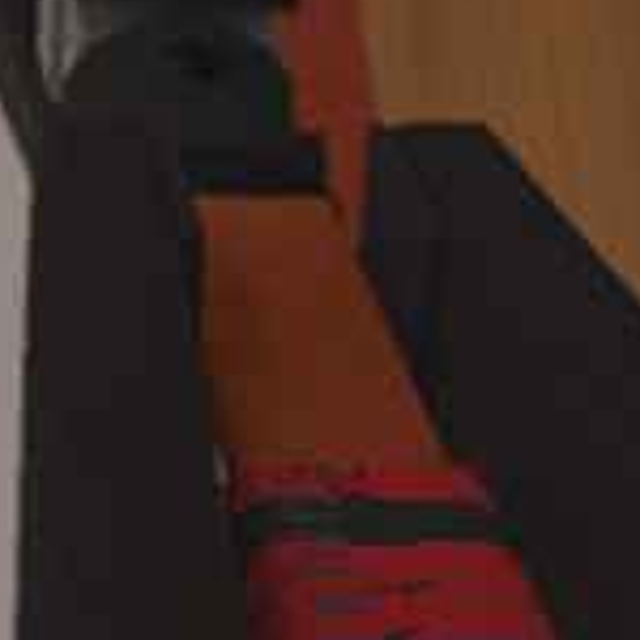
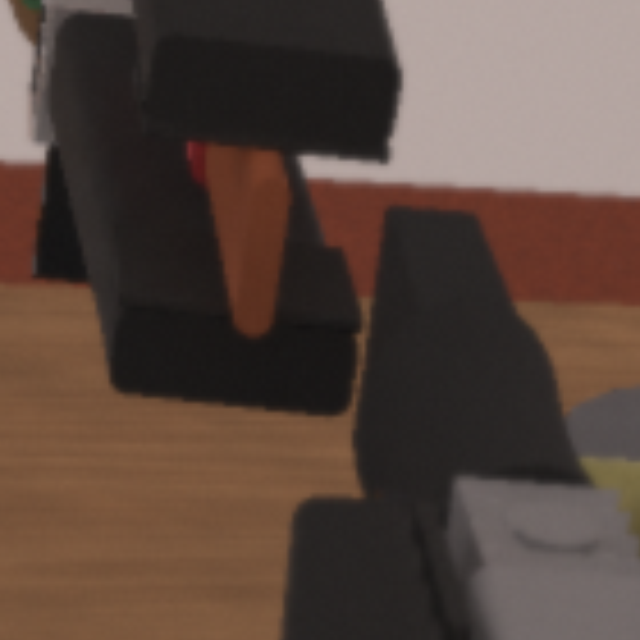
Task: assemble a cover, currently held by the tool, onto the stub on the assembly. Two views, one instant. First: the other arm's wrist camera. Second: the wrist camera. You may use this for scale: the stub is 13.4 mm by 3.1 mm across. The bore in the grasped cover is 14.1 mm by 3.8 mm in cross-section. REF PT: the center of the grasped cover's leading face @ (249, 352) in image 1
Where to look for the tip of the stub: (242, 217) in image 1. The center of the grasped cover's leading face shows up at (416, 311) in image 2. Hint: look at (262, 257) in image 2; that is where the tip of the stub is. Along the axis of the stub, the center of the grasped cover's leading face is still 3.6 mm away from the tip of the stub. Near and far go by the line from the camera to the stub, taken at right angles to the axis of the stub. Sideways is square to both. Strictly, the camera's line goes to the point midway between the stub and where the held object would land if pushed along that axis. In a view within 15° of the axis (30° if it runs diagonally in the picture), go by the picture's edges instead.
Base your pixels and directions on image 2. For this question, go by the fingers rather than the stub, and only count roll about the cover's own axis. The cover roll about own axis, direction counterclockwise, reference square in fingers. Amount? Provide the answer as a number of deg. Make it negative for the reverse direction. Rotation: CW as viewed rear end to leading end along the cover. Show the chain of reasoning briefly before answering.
Across its leading end, its midline runs from (370, 307) to (462, 315)
Square in the fingers, that would run from (370, 310) to (462, 313)
So it's rolled about 3° clockwise
=> -3

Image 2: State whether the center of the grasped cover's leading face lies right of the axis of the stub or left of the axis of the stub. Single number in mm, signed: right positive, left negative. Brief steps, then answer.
Leading end at (416, 311), stub at (262, 257)
Gap along the axis ≈ 3.6 mm
Pushed straight on, it lands at (411, 295)
Its miss has a component of 133.0 px right
Scale that way ≈ 12.54 px/mm
Offset = 133.0 / 12.54 = 10.6 mm
=> 10.6

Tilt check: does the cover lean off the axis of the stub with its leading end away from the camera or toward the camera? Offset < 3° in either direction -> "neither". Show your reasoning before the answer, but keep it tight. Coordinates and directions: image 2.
Leading end at (416, 311)
50 mm back along its center line: (521, 617)
If it were straight, that would be at (511, 590)
The difference has a component of 29.6 px away from the camera
At about 14.08 px/mm, that's 29.6 / 14.08 = 2.1 mm
Its rear end leans asin(2.1 / 50) = 2° that way, so its leading end points toward the camera
=> neither

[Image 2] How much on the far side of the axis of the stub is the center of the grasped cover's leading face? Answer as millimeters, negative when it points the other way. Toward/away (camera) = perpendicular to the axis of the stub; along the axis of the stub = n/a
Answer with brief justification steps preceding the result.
Image 2: leading end at (416, 311), stub at (262, 257)
Image 1: leading end at (249, 352), stub at (242, 217)
Let g be the gap along the axis, d the offset away from image 2's camera, and s the offset to the right in image 2
s ≈ 10.6 mm
In image 2 it looks 6.7 mm out along the axis: 0.35 g + 0.93 d - 0.05 s = 6.7
In image 1 it looks -9.1 mm out along the axis: 0.45 g - 0.63 d - 0.63 s = -9.1
Solving: g = 3.6 mm, d = 6.4 mm
=> 6.4

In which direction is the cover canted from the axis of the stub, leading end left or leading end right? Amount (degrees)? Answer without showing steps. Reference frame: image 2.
0°
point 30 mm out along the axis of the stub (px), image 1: (180, 54)
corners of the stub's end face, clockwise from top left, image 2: (254, 177), (292, 182), (269, 336), (231, 332)
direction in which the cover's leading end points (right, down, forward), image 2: [-0.02, -0.30, 0.95]
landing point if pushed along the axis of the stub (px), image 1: (258, 376)
